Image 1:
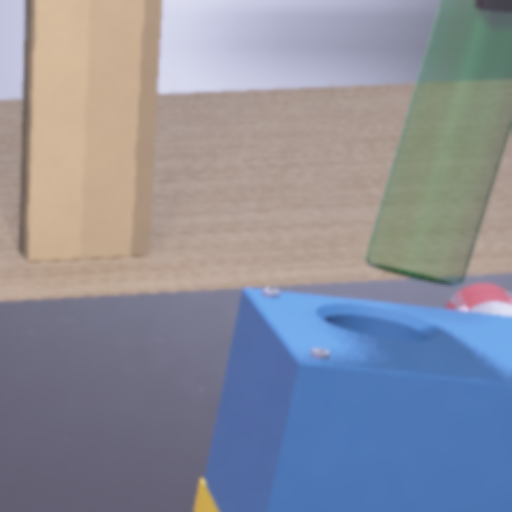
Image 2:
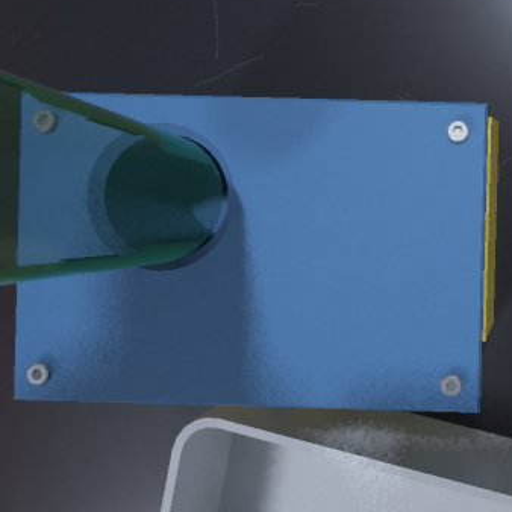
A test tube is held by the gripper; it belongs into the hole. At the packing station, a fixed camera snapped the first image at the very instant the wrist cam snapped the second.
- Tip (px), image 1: (412, 274)
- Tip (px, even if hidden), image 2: (157, 197)
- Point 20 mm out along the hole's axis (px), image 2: (93, 204)
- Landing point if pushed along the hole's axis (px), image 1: (400, 323)
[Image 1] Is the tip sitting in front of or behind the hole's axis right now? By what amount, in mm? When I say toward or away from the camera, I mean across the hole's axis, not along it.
Behind, 2 mm
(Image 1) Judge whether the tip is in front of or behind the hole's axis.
Behind
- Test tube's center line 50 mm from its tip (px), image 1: (479, 51)
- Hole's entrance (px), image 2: (160, 196)
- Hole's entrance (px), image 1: (377, 321)
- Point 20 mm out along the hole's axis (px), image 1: (397, 236)
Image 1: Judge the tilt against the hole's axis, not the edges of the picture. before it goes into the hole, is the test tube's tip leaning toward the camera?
yes
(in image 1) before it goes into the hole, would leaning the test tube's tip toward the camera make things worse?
yes
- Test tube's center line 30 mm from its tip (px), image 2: (53, 186)
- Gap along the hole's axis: 12 mm
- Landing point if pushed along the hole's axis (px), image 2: (190, 194)
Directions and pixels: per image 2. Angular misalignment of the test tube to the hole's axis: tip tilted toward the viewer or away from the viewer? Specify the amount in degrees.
Away, 7 degrees
